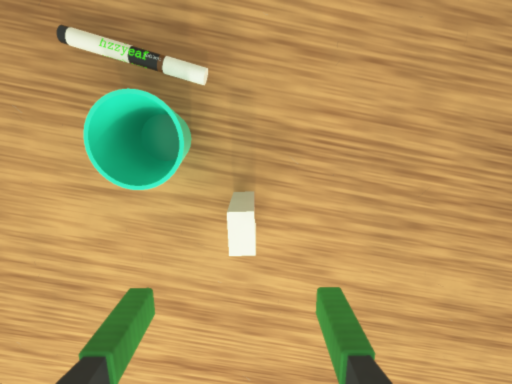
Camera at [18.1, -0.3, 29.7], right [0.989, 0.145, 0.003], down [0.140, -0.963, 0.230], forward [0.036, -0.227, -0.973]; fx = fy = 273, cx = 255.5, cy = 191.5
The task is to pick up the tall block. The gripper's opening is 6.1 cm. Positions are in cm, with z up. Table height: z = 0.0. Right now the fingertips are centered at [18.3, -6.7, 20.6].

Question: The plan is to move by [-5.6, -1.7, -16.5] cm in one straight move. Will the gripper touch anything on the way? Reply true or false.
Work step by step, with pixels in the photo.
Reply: Path of the gripper's tip: [235, 301] to [187, 204]
Height above the table: 20.6 cm to 4.0 cm
After 13.9 cm, a finger hits the tall block at [229, 219].
Answer: true

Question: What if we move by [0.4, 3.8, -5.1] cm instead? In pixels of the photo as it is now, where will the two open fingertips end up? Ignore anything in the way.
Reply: [201, 179] and [316, 178]

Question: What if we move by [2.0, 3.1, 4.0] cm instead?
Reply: [190, 302] and [476, 301]

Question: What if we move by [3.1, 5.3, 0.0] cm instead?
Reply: [257, 176] and [437, 176]
